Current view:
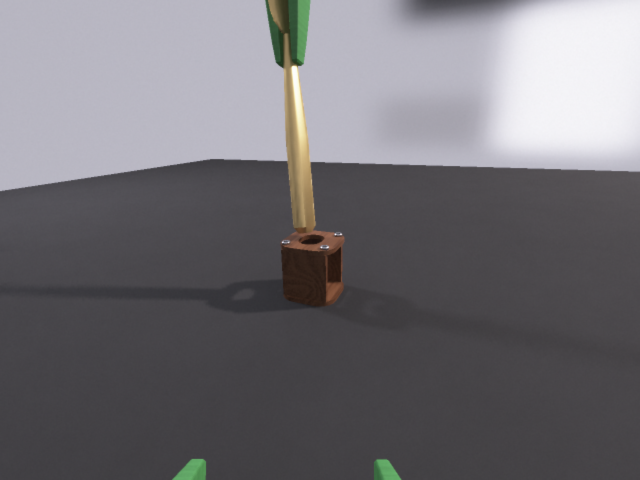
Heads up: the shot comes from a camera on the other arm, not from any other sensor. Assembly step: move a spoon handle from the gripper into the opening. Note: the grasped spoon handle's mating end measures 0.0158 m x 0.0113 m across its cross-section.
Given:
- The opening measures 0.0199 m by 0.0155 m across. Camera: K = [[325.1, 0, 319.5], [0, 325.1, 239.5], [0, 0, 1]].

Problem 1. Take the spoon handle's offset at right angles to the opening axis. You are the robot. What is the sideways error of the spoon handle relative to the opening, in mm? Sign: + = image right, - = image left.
-4.1 mm

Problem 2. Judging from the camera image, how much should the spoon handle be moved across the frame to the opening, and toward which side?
4.1 mm toward the right

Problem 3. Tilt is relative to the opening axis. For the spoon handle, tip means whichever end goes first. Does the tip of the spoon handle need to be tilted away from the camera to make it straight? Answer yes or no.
yes

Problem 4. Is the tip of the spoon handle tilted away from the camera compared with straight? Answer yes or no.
no

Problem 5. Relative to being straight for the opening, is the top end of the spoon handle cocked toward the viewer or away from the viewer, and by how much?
Away from the viewer, 14°

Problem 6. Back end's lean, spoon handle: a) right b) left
b

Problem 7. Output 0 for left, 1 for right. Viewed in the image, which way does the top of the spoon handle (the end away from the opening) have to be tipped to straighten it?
1
